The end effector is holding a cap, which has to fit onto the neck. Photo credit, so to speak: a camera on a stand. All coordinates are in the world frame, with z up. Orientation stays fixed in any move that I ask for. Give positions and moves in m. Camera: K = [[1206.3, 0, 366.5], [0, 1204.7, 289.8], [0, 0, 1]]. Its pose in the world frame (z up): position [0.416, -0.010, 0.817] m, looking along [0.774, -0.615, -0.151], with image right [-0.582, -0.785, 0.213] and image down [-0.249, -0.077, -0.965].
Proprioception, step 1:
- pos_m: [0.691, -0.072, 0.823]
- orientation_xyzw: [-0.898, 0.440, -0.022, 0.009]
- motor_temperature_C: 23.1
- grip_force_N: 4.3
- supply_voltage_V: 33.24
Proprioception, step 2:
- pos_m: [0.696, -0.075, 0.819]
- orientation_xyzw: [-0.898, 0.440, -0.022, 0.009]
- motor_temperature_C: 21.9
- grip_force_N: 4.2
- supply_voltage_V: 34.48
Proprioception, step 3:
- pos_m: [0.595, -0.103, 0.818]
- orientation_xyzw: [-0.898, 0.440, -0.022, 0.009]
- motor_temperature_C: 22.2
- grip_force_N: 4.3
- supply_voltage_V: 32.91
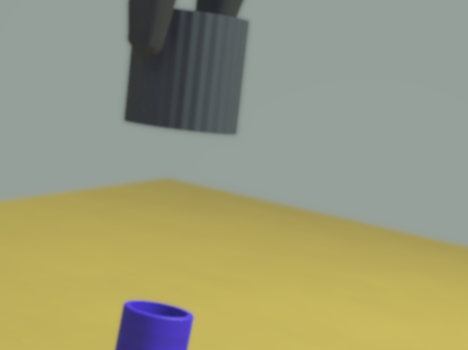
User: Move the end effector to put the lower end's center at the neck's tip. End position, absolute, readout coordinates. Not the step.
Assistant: [0.601, -0.109, 0.786]
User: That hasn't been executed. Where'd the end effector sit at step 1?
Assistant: [0.691, -0.072, 0.823]
